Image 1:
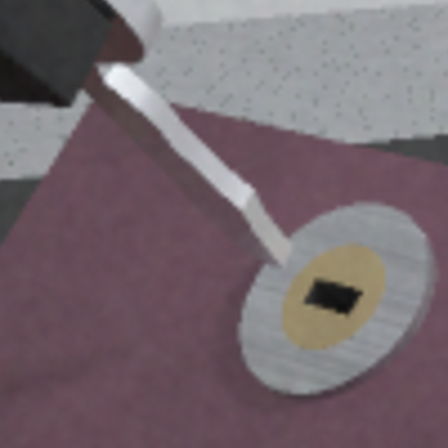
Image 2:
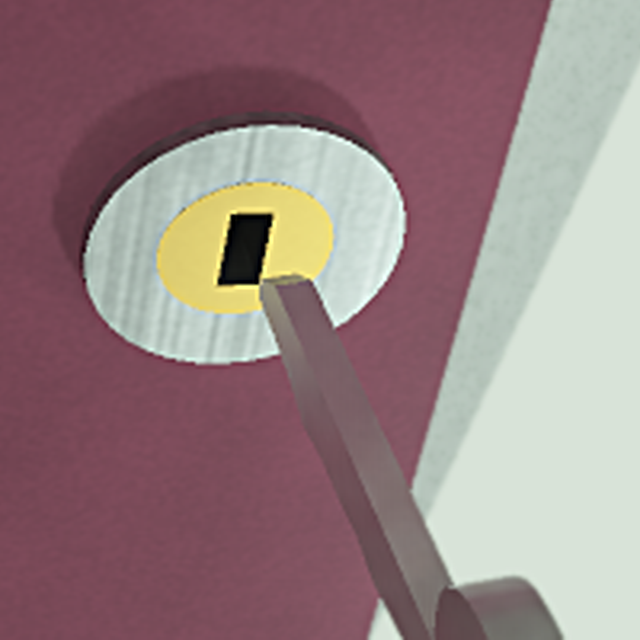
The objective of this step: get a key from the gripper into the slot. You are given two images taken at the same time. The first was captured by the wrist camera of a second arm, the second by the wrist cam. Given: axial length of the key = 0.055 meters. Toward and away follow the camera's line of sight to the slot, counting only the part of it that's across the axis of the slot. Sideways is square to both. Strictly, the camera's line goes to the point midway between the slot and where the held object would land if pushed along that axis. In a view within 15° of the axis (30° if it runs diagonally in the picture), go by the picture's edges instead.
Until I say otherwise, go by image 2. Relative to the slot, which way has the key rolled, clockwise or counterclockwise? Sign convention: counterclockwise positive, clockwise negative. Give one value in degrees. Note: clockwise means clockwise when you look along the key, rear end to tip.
7
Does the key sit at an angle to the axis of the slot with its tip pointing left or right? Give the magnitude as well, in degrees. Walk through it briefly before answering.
Tip at [278, 287]
20 mm back along its center line: [384, 526]
If it were straight, that would be at [365, 540]
The difference has a component of 22.9 px right
At about 17.82 px/mm, that's 22.9 / 17.82 = 1.3 mm
Its rear end leans asin(1.3 / 20) = 4° that way, so its tip points left
Answer: Left, 4 degrees
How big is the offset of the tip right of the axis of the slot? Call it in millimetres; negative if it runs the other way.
1.3
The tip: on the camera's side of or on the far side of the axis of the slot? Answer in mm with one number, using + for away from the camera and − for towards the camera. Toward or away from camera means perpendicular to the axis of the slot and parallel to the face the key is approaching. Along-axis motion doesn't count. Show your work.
Image 2: tip at [278, 287], slot at [245, 249]
Image 1: tip at [281, 255], slot at [333, 296]
Let g be the gap along the axis, d the offset away from image 2's camera, and s the offset to the right in image 2
s ≈ 1.3 mm
In image 2 it looks 2.9 mm out along the axis: 0.72 g + 0.69 d = 2.9
In image 1 it looks 6.3 mm out along the axis: 0.74 g - 0.49 d + 0.46 s = 6.3
Solving: g = 6.2 mm, d = -2.3 mm
Answer: -2.3
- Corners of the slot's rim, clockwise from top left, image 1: [316, 277], [364, 290], [349, 316], [302, 302]
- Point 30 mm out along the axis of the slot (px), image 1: [153, 121]
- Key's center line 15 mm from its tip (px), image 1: [191, 161]
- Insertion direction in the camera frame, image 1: [0.44, 0.45, 0.78]
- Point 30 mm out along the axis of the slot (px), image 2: [370, 627]
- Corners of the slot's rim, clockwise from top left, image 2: [230, 213], [274, 212], [258, 284], [216, 285]
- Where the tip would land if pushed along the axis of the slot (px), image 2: [255, 220]
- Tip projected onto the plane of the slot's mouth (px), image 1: [316, 289]
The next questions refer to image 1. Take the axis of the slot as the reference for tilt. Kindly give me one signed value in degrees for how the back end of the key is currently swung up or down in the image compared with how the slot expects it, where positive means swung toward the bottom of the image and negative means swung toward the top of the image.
-2°
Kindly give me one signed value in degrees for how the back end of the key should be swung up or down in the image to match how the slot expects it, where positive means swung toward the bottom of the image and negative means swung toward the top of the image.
+2°
